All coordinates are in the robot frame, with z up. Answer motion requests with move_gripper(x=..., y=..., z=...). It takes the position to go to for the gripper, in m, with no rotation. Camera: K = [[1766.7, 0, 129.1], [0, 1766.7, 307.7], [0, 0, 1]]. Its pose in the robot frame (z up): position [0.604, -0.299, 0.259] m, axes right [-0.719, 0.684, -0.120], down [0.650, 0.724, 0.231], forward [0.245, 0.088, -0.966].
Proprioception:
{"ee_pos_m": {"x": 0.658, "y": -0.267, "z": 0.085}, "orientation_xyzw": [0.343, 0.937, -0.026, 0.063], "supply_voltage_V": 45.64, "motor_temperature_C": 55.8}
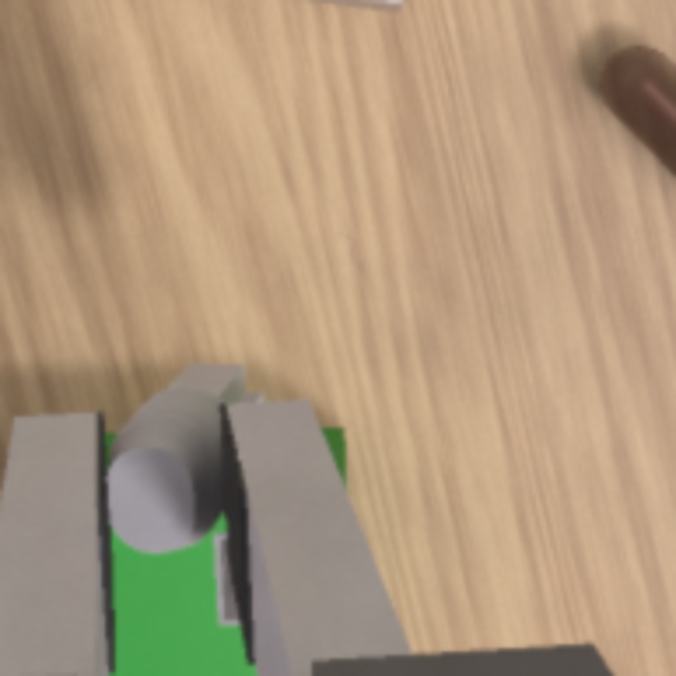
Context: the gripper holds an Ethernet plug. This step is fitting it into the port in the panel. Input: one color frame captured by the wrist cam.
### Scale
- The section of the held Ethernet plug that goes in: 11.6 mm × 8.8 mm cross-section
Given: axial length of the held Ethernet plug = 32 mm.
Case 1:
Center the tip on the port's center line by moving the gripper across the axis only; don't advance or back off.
move_gripper(x=0.678, y=-0.243, z=0.085)
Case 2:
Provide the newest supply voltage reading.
45.64 V
